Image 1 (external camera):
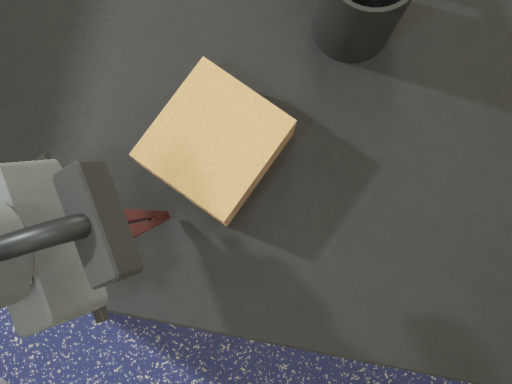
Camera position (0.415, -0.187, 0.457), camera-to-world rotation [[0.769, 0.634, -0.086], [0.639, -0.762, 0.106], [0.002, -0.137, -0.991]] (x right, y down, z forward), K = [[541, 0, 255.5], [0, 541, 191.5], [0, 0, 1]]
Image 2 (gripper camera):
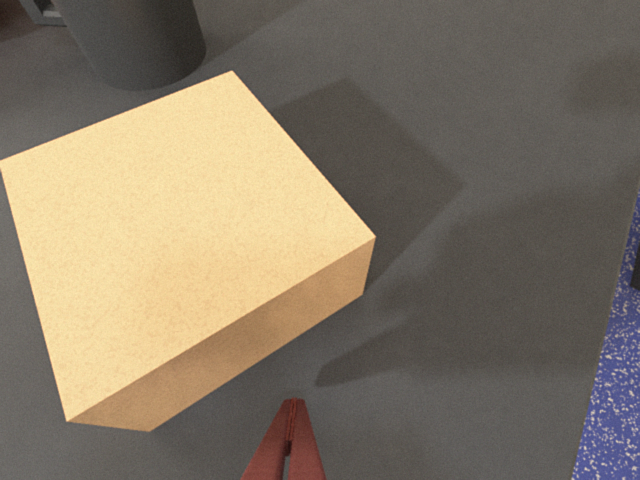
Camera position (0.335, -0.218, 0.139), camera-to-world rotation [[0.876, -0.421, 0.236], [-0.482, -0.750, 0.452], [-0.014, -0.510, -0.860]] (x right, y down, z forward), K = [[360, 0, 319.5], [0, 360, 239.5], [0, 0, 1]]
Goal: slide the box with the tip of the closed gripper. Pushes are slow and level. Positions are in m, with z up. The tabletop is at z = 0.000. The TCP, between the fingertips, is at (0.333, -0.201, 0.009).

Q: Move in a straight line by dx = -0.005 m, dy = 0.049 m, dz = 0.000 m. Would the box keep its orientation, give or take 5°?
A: Yes.

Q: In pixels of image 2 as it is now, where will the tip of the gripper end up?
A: (225, 290)

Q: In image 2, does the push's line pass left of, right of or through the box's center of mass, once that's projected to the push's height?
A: Through it

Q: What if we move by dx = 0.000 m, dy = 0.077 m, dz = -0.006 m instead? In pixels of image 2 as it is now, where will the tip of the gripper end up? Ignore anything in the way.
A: (217, 239)

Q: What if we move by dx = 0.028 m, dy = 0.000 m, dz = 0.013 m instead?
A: (369, 353)

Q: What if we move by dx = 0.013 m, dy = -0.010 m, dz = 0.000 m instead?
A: (343, 411)
